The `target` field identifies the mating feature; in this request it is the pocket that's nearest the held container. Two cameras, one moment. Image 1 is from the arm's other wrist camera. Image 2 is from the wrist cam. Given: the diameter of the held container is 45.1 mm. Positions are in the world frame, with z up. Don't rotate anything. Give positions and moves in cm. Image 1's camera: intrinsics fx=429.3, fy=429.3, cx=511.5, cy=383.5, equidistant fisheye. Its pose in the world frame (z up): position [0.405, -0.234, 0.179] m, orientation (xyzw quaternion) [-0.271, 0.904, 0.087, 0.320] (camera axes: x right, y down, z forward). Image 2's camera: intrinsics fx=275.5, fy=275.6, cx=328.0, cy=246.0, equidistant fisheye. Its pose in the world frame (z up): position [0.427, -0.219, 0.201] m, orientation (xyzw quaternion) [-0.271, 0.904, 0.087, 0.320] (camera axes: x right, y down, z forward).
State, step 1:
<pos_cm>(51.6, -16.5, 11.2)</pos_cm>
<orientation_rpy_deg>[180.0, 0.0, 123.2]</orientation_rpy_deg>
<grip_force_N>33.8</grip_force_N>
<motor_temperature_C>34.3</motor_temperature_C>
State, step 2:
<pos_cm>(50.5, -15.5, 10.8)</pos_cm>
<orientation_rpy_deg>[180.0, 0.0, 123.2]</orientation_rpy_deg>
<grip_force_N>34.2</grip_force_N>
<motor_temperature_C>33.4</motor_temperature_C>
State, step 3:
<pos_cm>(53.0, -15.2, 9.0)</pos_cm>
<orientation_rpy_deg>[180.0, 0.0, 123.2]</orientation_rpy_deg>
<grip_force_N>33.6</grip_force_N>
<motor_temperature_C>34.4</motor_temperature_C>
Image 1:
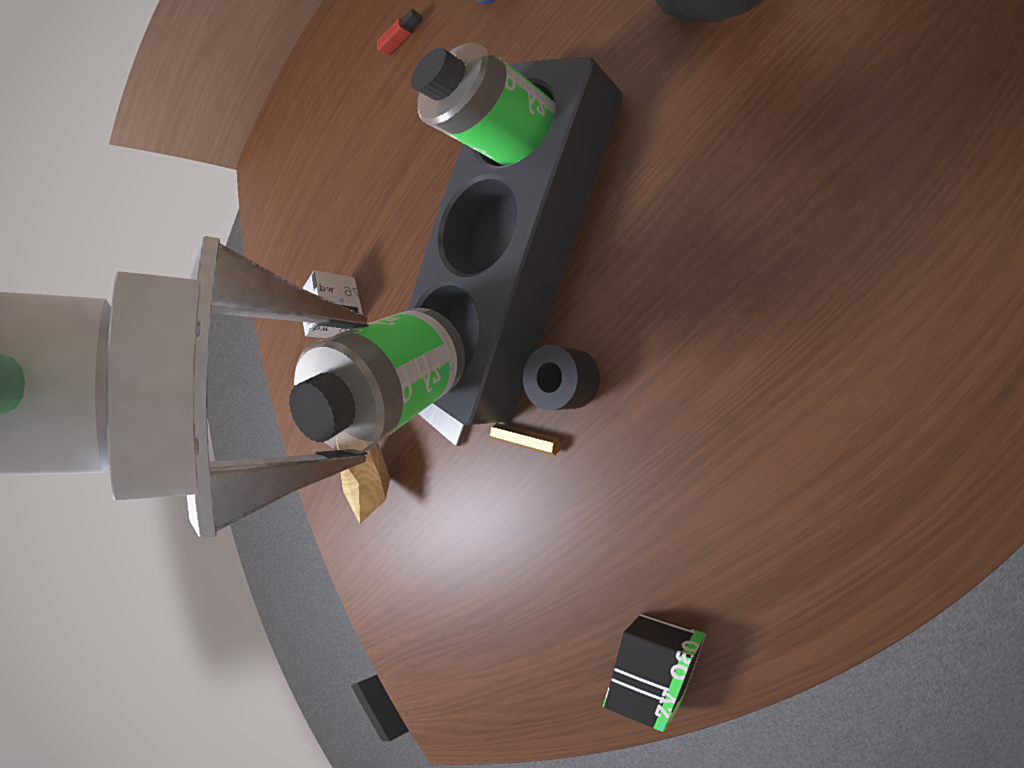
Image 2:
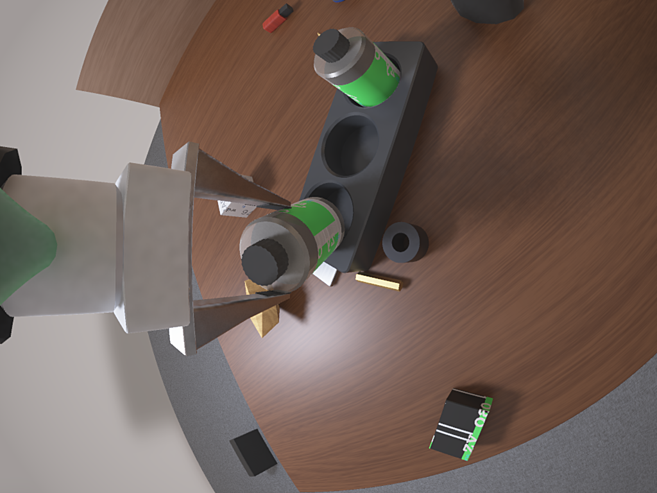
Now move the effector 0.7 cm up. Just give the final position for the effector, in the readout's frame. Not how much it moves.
(53.0, -15.2, 9.7)

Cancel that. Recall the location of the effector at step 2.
(50.5, -15.5, 10.8)

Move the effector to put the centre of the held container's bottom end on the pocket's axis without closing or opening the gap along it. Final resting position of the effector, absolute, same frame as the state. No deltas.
(53.6, -16.0, 9.0)
